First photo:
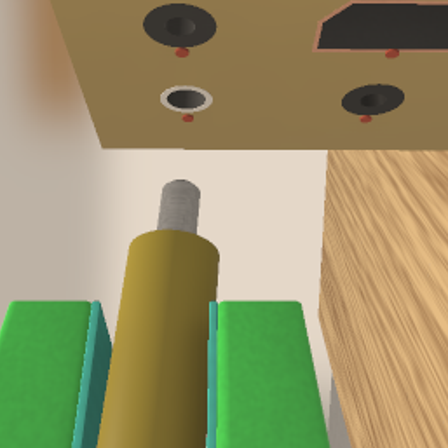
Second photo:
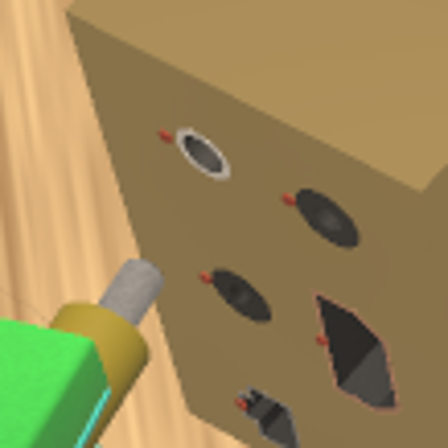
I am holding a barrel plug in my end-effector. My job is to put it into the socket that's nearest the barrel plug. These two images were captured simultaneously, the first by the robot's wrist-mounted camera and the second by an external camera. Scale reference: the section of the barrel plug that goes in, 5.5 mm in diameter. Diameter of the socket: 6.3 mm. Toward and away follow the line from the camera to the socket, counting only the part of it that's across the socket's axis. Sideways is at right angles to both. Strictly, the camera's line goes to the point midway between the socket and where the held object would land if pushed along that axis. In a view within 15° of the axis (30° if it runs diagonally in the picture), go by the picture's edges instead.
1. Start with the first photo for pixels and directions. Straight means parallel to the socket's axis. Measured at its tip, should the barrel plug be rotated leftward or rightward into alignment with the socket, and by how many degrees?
Leftward, 4°
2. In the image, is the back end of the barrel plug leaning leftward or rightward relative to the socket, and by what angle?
Leftward, 4°
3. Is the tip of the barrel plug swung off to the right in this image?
Yes.
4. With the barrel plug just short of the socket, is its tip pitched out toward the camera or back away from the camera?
Back away from the camera
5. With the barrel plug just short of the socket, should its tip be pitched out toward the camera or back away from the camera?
Out toward the camera
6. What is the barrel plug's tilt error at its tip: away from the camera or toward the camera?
The tip is off by 13° away from the camera.
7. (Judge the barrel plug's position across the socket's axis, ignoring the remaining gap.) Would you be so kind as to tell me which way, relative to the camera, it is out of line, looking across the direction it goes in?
Toward the camera
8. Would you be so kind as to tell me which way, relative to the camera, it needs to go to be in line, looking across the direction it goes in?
Away from the camera
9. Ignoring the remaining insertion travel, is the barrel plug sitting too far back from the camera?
No.
